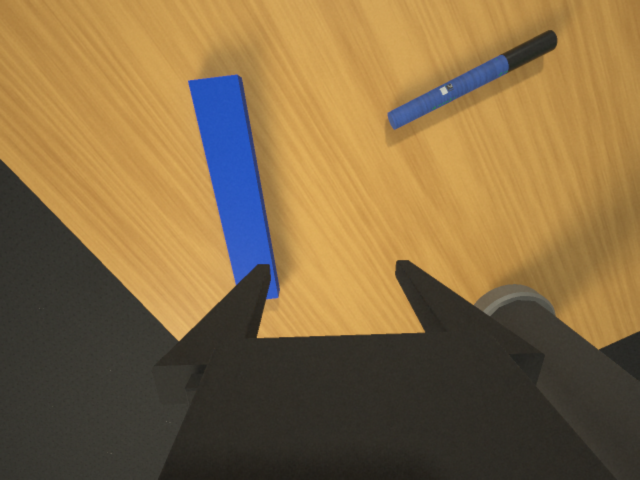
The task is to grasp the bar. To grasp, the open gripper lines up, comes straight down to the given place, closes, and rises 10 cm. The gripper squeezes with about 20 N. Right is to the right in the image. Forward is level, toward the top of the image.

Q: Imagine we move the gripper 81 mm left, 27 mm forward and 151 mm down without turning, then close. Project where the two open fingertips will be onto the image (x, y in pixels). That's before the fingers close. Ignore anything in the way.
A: [201, 173] and [269, 172]

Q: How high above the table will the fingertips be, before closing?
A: 5 mm

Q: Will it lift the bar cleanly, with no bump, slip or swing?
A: Yes.

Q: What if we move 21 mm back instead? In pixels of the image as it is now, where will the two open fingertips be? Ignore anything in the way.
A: [272, 307] and [392, 303]

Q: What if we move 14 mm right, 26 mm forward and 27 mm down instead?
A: [298, 207] and [411, 204]
